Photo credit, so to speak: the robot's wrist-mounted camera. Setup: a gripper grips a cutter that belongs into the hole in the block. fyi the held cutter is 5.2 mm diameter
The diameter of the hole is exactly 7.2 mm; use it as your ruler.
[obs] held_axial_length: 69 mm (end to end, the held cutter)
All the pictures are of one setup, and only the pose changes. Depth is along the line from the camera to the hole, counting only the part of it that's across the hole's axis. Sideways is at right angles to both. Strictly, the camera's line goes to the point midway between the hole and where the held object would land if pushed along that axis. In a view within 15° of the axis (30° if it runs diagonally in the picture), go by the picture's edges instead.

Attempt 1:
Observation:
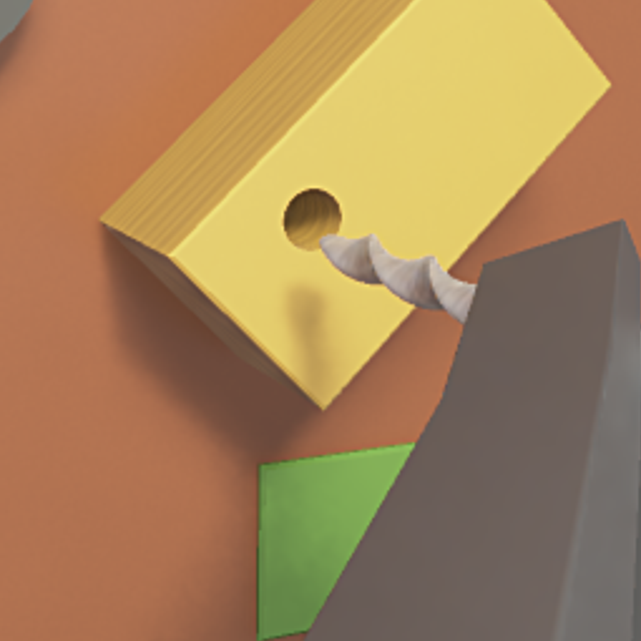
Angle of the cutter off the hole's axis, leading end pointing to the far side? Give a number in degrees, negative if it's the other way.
0
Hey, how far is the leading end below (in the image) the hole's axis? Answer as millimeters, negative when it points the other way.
1.7
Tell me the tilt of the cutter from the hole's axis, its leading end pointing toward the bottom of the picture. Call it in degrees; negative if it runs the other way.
0
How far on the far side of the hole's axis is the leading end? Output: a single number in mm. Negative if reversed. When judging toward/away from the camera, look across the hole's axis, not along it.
-1.6
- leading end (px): (340, 247)

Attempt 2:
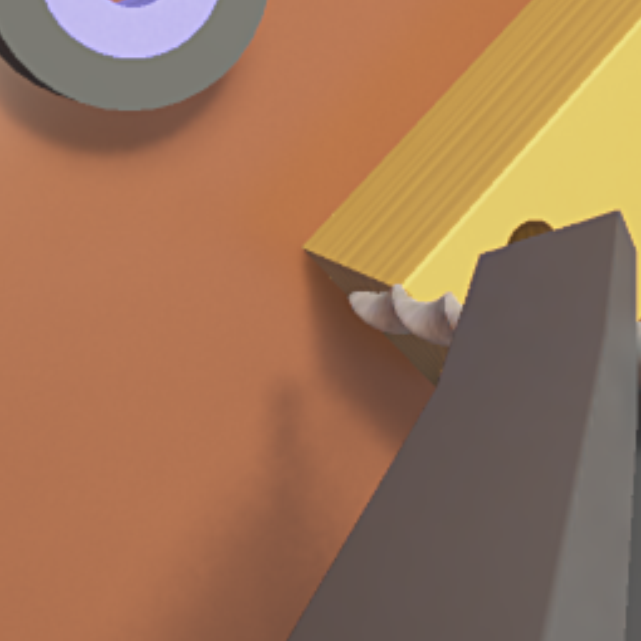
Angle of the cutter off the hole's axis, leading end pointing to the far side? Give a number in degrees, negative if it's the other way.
6
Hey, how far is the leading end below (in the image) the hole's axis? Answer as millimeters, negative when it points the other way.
11.8
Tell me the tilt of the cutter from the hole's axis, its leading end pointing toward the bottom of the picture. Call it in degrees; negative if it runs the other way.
5
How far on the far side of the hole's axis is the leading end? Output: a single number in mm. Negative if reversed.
-17.2
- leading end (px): (370, 303)

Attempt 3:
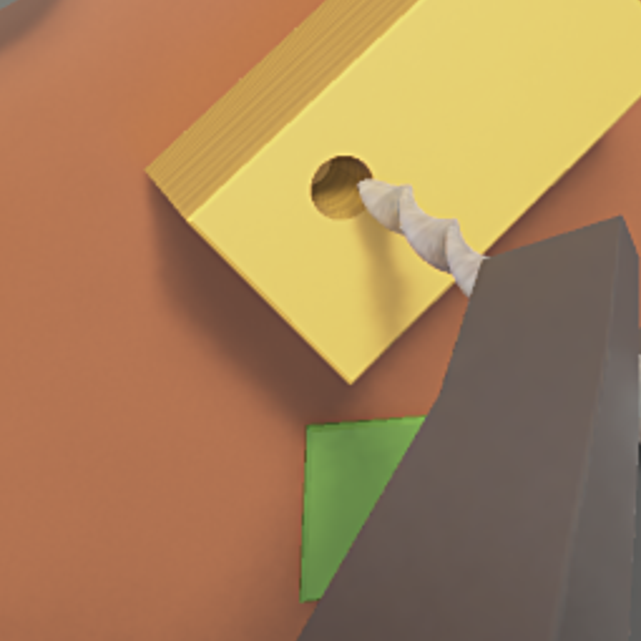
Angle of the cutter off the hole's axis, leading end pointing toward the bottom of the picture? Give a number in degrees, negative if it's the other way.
-3
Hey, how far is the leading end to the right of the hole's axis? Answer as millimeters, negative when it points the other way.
3.2
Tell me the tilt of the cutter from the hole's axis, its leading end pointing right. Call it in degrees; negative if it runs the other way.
-2
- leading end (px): (379, 191)

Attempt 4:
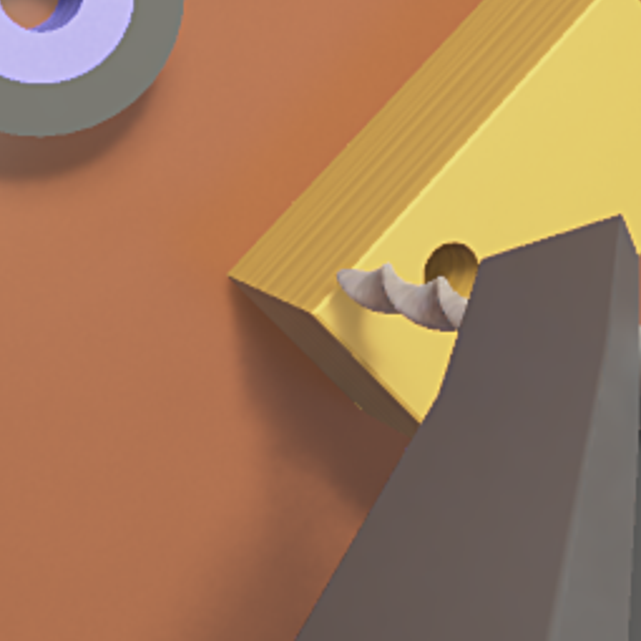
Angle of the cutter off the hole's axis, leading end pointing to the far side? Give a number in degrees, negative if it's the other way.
2
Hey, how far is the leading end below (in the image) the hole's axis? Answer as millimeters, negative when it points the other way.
4.1
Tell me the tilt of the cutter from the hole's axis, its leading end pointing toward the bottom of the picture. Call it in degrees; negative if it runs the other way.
2
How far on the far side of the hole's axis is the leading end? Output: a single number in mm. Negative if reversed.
-11.9
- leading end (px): (357, 280)

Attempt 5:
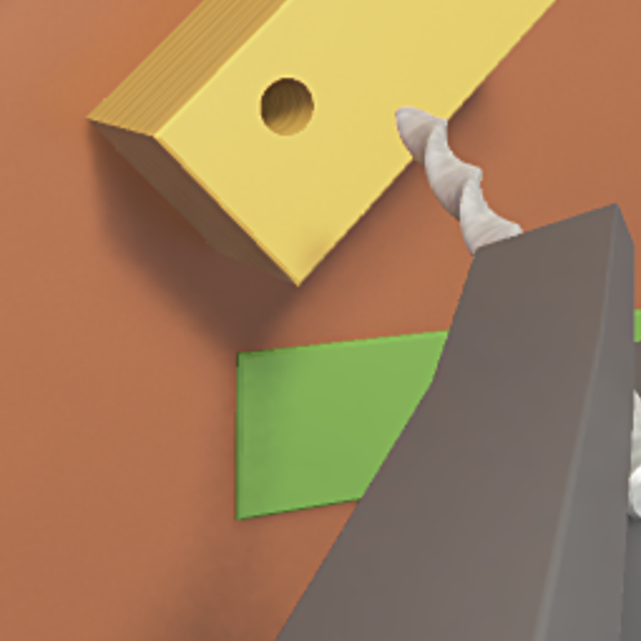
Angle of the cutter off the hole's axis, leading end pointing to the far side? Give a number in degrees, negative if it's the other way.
10
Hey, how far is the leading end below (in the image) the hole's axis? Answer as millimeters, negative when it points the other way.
-1.2
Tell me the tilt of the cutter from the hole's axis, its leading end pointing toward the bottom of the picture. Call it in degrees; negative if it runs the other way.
-19
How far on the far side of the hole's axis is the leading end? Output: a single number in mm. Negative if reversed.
1.5
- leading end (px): (416, 119)

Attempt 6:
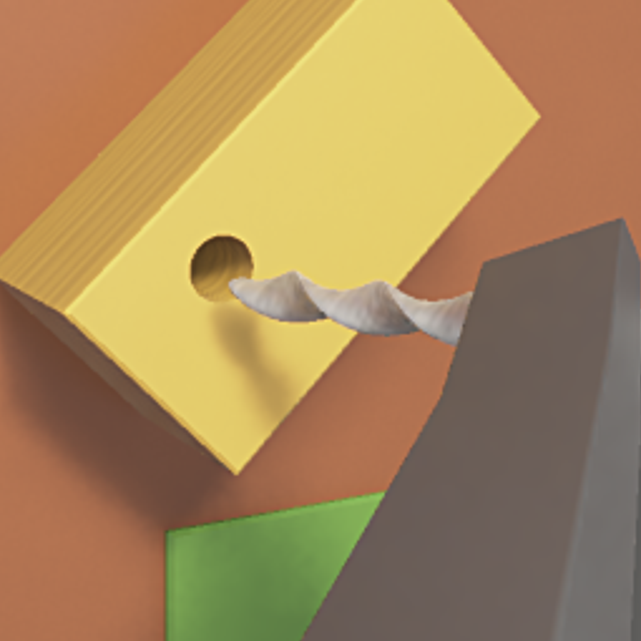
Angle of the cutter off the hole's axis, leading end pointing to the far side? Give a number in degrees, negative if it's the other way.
-9
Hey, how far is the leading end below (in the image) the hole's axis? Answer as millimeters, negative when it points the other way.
1.1
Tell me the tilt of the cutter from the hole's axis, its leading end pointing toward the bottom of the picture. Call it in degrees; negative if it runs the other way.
8
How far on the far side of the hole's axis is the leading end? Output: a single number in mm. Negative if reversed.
0.7
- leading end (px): (248, 290)

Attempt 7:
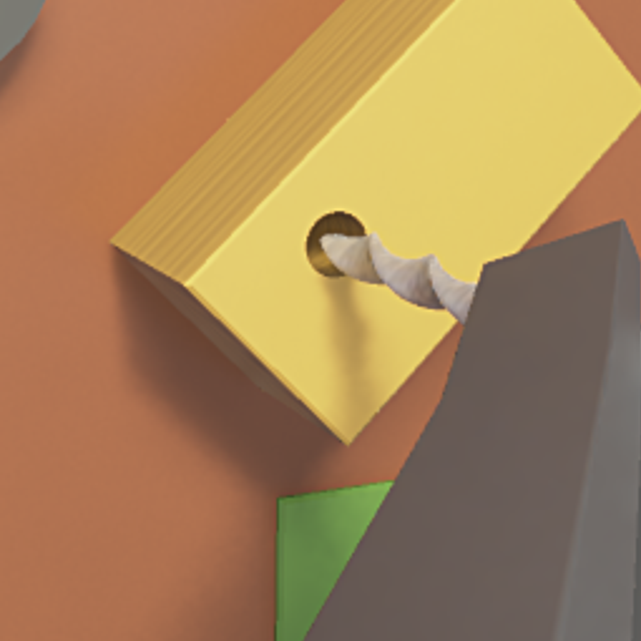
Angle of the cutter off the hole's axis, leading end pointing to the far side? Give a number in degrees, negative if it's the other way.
0
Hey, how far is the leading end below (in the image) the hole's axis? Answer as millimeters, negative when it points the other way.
0.0
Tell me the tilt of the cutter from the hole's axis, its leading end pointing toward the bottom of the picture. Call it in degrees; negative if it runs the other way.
0
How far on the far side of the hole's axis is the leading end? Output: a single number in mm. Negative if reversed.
0.0
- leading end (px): (341, 246)

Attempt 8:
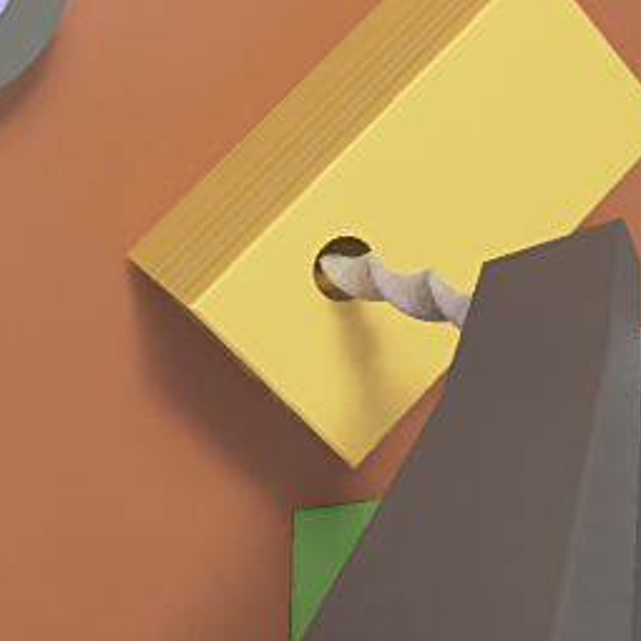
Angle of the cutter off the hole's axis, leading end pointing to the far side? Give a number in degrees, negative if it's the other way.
-1
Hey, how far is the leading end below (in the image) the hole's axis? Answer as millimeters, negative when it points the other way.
0.0
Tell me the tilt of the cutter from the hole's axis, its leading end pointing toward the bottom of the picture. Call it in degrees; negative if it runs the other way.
5
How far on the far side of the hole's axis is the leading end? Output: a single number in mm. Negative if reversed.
-0.6
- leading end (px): (341, 266)
